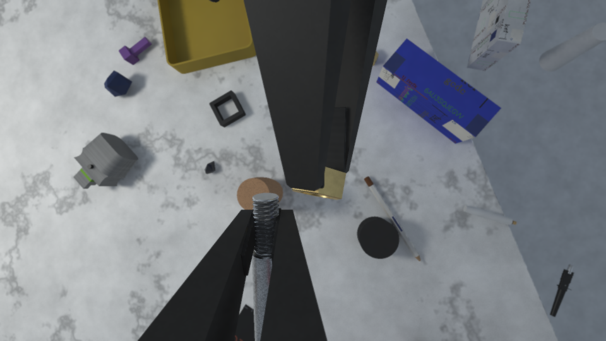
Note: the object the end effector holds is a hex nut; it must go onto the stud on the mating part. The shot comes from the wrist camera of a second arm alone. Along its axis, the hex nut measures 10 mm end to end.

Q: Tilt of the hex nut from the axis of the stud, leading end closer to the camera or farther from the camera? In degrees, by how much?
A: closer, 18°
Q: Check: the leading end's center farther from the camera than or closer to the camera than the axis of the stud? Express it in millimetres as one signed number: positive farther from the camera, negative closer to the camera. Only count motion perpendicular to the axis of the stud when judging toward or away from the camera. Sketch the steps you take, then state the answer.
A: Leading end at (315,195), stud at (265,196)
Gap along the axis ≈ 3.6 mm
Pushed straight on, it lands at (315,203)
Its miss has a component of 8.4 px closer to the camera
Scale that way ≈ 0.7 px/mm
Offset = 8.4 / 0.7 = 12.0 mm
Final answer: -12.0
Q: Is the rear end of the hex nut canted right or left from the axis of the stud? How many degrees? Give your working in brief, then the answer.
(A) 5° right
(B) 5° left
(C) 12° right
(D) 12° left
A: Leading end at (315,195)
10 mm back along its center line: (320,170)
If it were straight, that would be at (315,170)
The difference has a component of 5.2 px right
At about 2.5 px/mm, that's 5.2 / 2.5 = 2.1 mm
Its rear end leans asin(2.1 / 10) = 12° that way, so its leading end points left
Final answer: C
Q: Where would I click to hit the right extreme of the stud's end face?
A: (278,196)
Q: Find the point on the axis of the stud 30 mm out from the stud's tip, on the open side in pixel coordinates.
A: (263,127)
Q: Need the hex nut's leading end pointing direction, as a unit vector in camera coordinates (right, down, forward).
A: [-0.19, 0.97, -0.14]
